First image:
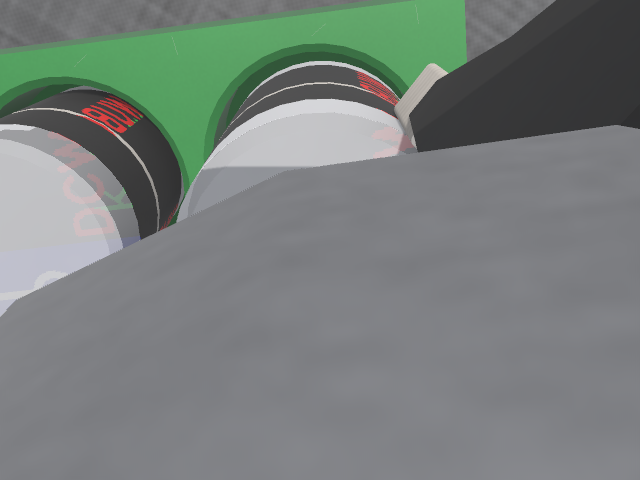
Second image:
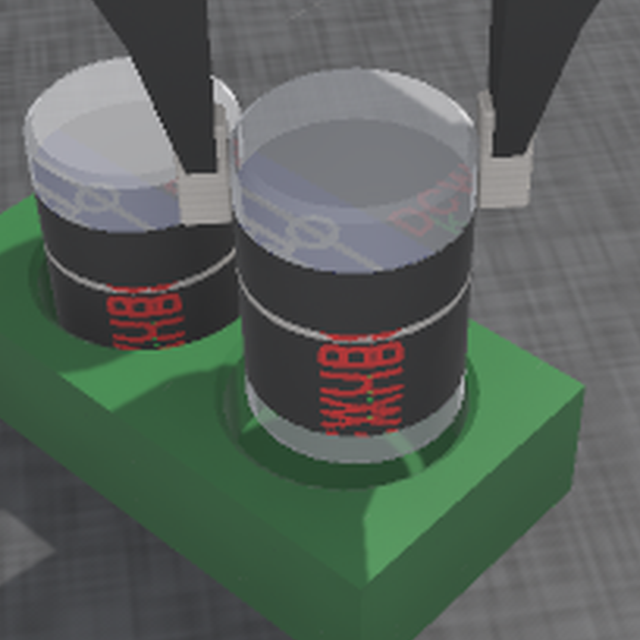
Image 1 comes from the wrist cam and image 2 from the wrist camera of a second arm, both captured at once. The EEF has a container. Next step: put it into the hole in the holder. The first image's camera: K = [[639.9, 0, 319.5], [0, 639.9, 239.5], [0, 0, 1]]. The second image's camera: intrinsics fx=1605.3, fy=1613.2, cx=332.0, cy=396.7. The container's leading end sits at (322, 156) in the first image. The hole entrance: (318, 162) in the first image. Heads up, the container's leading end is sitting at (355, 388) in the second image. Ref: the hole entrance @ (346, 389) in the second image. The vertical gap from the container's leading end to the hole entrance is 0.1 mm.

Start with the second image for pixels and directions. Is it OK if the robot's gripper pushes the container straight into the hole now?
Yes. It's lined up and straight, so guide it straight in.
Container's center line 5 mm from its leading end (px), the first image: (322, 161)
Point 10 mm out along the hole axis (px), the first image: (317, 173)
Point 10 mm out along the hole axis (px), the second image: (346, 355)
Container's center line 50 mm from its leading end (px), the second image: (354, 203)
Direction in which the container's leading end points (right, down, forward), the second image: [0.02, 0.70, 0.72]
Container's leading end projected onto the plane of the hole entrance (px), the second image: (355, 389)
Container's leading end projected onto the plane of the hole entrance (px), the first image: (322, 156)
